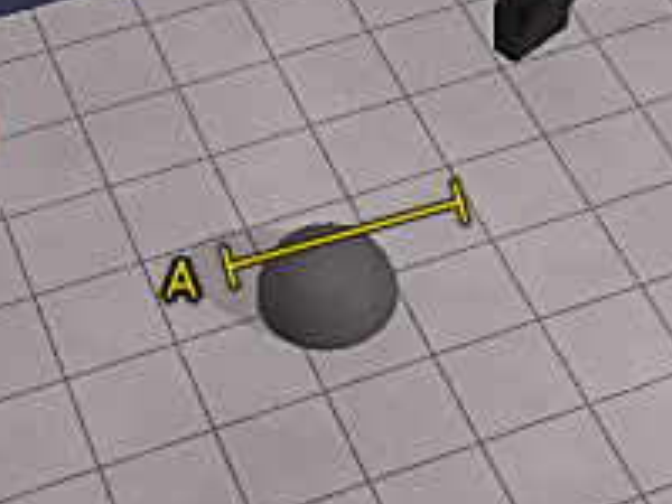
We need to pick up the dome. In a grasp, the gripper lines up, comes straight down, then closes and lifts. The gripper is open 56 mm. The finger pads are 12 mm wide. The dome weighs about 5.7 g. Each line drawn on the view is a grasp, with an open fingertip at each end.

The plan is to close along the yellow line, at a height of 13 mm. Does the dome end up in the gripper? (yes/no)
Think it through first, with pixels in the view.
Open fingertips: [228, 266] and [459, 201]
Way in: clear.
The fingers overlap it by 4 mm from their tips.
They meet a corner or a slope.
That's too steep for friction to hold.
Answer: no
